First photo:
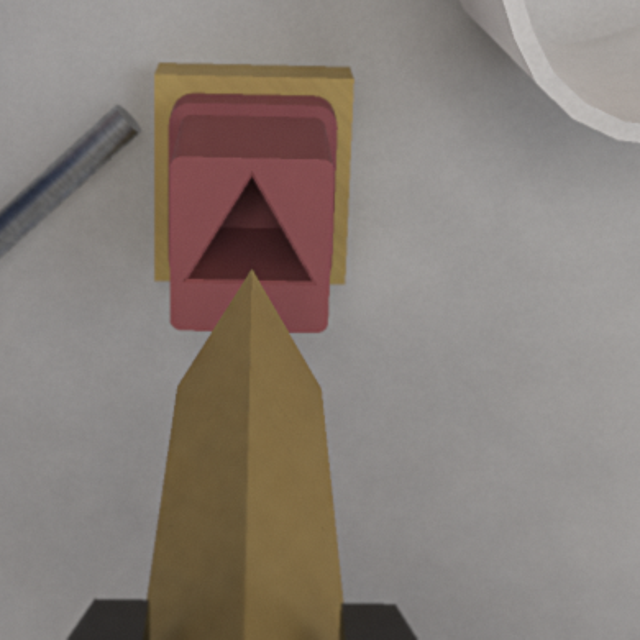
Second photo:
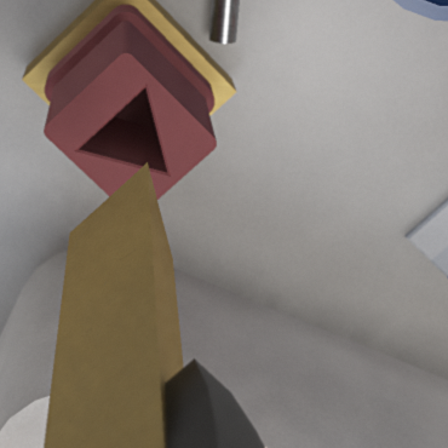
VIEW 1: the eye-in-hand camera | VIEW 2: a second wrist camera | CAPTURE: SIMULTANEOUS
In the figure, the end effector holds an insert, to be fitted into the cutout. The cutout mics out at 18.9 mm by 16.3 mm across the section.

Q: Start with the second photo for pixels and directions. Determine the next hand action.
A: It's lined up and straight, so guide it straight in.
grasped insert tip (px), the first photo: [250, 348]
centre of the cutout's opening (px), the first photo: [250, 246]
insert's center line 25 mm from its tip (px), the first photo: [248, 439]
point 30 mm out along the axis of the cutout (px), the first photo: [248, 319]
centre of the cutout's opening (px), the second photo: [130, 137]
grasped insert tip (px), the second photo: [130, 218]
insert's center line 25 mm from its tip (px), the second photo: [130, 291]
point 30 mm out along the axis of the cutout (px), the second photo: [131, 195]
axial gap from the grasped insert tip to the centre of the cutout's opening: 39.7 mm
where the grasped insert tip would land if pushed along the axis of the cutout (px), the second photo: [129, 138]
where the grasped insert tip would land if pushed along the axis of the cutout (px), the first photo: [252, 247]
